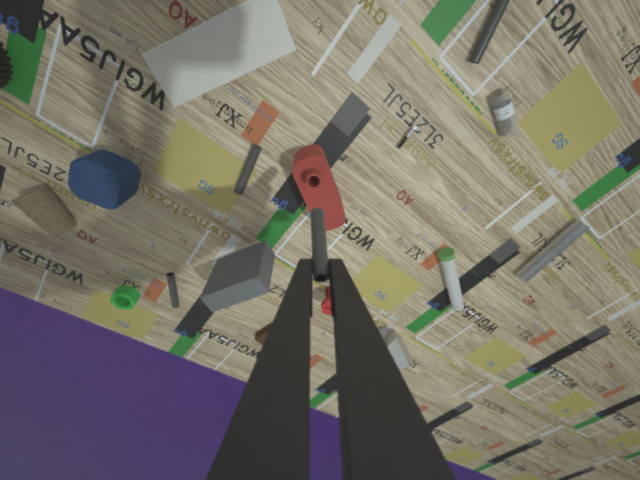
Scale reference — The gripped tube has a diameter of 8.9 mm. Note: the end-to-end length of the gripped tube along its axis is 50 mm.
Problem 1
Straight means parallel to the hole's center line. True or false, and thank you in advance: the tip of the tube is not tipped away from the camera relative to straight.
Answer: True
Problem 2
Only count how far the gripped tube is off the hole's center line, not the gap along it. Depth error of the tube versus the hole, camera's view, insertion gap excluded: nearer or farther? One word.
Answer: farther
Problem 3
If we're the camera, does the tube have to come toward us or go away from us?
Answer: toward us
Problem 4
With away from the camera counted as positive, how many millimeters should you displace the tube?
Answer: -1.7 mm
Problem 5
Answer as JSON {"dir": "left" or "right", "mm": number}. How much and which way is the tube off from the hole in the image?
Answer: {"dir": "right", "mm": 1.3}
